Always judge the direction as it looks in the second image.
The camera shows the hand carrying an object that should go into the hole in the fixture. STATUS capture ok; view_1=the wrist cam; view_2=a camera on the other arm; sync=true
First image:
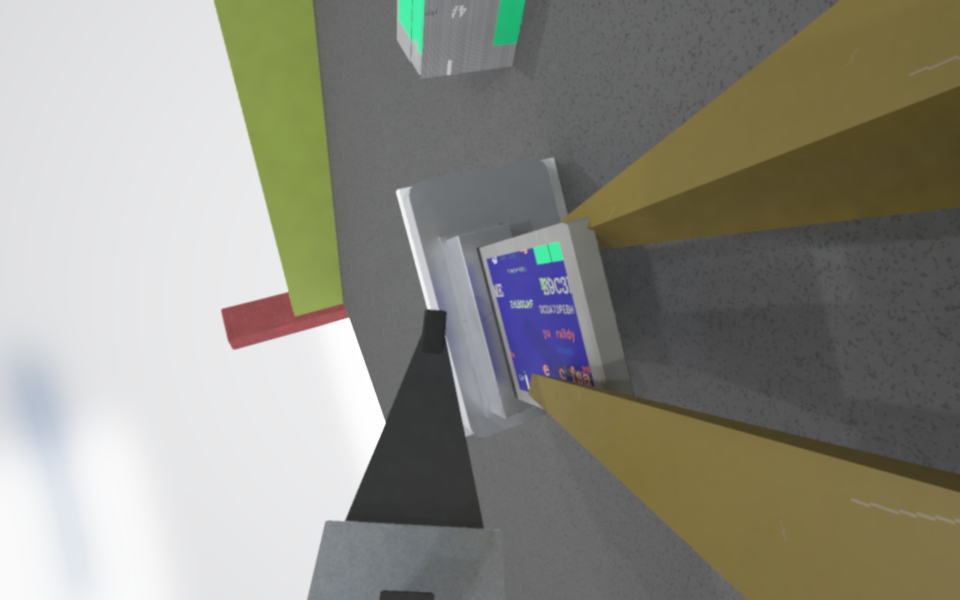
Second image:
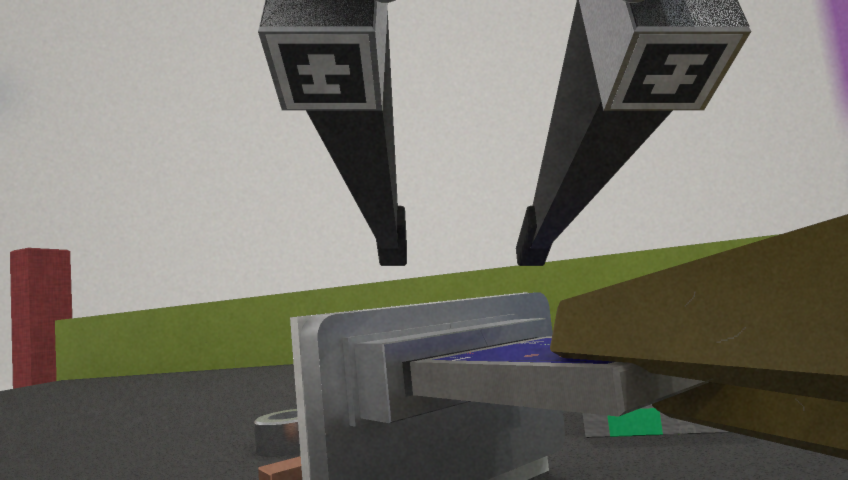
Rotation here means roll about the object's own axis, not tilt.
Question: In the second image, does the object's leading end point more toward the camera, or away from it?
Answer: away
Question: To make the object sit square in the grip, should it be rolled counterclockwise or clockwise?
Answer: clockwise
